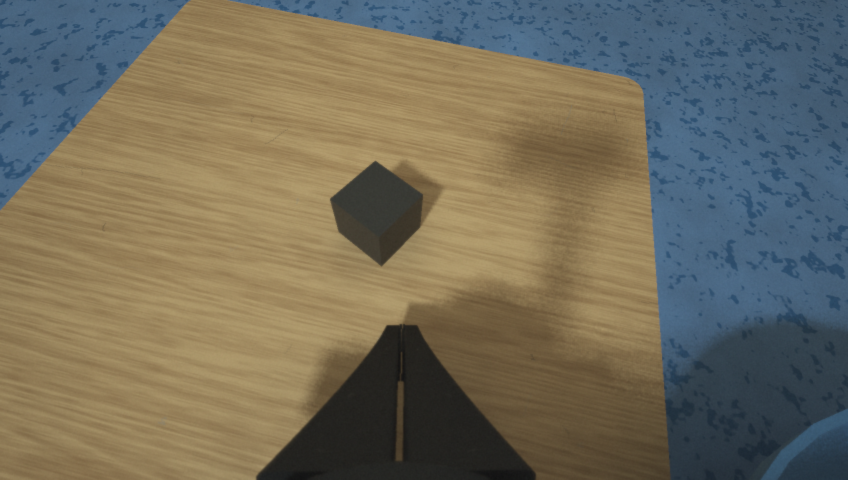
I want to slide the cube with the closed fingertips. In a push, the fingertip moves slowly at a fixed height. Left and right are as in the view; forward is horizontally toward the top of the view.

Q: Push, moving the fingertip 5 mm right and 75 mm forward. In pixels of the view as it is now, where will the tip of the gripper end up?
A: (416, 191)

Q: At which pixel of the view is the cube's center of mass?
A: (378, 214)

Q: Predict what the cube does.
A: It slides, and turns counterclockwise by about 25° (seen from above).

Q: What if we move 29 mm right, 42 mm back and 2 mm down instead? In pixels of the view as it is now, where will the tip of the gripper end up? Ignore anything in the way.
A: (477, 452)
